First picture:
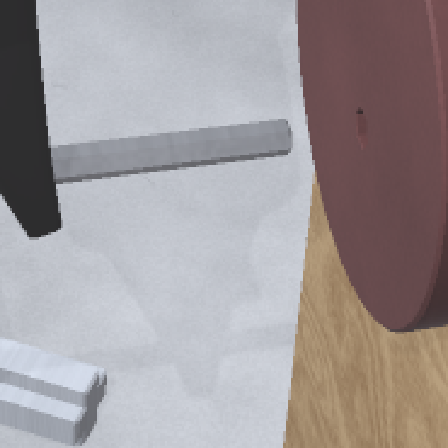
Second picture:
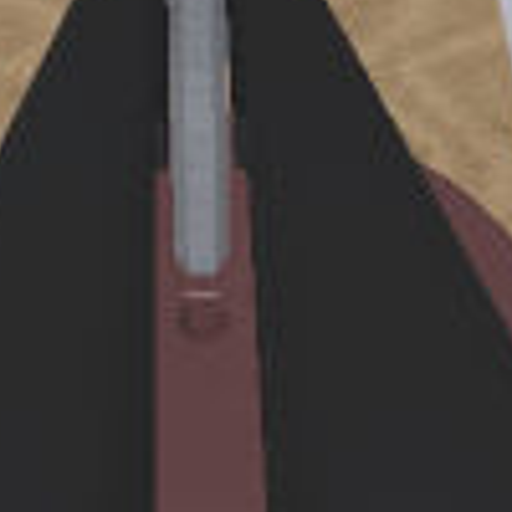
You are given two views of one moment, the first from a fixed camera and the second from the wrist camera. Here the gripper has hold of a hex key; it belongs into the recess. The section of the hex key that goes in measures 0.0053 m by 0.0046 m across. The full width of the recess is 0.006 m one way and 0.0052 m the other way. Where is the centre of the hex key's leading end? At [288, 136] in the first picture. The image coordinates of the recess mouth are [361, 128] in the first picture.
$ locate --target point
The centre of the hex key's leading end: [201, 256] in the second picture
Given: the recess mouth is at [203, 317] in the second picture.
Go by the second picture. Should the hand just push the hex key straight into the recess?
Yes. It's lined up and straight, so push it straight in.
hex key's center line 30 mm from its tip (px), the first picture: [76, 162]
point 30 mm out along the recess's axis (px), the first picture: [154, 154]
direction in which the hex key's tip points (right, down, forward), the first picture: [0.94, -0.07, 0.33]
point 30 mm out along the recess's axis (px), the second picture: [198, 130]
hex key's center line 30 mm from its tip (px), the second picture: [197, 52]
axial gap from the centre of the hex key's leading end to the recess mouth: 10.8 mm
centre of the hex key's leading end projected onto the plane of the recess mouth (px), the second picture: [203, 319]
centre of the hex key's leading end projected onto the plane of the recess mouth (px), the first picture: [361, 127]
